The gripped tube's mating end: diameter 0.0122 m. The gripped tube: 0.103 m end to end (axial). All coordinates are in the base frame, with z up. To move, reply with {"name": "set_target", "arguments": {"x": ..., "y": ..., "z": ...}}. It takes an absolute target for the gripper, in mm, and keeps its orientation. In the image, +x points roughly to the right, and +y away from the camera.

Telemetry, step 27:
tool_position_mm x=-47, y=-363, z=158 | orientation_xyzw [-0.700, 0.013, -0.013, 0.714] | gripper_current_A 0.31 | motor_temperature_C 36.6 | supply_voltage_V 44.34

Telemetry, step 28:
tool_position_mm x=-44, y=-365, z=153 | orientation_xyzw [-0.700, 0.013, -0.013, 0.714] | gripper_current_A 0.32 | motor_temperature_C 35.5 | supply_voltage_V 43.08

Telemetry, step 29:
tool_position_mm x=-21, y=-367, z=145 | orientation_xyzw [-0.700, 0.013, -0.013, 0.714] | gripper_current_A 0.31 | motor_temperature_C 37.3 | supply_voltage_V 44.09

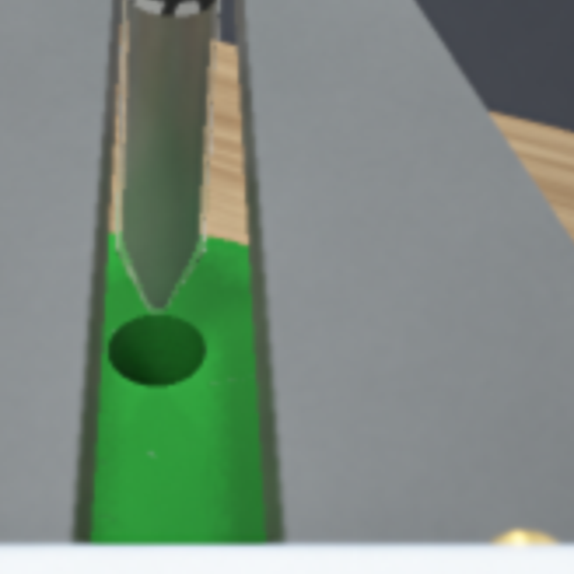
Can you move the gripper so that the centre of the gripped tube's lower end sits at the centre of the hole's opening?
{"name": "set_target", "arguments": {"x": -21, "y": -365, "z": 136}}
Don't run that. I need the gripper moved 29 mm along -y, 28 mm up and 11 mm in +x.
{"name": "set_target", "arguments": {"x": -10, "y": -396, "z": 173}}
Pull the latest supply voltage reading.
44.09 V
